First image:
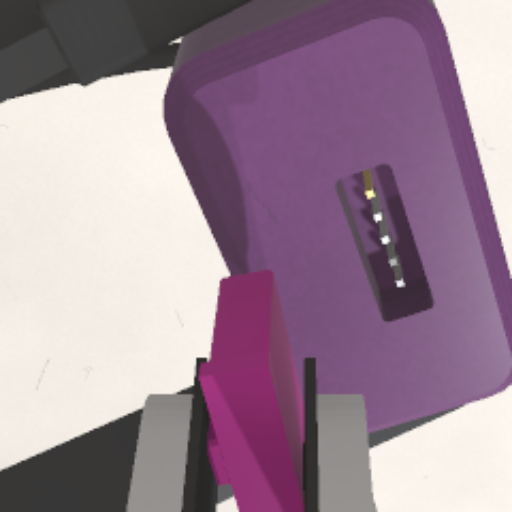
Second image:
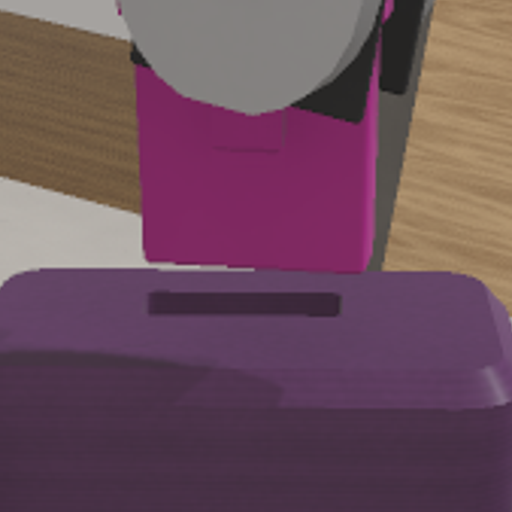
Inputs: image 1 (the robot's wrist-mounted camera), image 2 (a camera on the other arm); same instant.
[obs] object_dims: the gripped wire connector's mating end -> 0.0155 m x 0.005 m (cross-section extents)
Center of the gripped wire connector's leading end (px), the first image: (264, 345)
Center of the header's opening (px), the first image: (386, 246)
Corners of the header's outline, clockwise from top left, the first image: (333, 181), (389, 161), (436, 307), (384, 323)
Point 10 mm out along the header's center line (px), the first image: (394, 295)
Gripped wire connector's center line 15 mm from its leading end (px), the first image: (258, 437)
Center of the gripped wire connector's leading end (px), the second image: (258, 258)
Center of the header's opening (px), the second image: (242, 303)
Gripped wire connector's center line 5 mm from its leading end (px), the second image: (258, 186)
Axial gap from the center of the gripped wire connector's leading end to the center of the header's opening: 7.9 mm
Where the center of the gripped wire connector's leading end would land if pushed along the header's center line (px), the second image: (258, 366)
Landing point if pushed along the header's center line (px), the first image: (265, 305)
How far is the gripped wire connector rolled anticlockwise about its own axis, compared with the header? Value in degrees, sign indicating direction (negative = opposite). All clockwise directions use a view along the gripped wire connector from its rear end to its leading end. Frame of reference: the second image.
-9.0
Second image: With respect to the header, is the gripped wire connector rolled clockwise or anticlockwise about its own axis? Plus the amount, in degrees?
Clockwise, 9.0 degrees
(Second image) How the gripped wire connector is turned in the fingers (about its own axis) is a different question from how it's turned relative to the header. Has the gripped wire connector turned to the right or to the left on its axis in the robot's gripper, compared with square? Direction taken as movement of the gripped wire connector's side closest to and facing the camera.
Right
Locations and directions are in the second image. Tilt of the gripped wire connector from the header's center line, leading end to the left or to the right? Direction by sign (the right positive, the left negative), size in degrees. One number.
0.2
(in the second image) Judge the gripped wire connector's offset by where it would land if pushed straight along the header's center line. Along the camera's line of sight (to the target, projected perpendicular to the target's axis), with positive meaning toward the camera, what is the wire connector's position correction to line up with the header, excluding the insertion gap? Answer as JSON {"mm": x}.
{"mm": -13.4}
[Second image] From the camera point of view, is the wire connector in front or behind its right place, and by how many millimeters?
In front, 13.4 mm
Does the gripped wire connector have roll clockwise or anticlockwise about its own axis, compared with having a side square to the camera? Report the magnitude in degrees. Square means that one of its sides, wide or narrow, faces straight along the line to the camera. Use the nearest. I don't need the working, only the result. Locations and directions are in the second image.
Clockwise, 11.4 degrees
